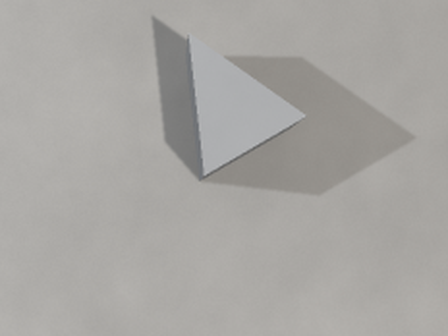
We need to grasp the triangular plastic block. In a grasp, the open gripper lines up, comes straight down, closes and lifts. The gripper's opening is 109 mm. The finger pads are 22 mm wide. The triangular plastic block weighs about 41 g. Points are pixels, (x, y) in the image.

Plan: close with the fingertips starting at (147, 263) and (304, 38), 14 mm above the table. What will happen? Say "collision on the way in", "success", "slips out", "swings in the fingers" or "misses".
success
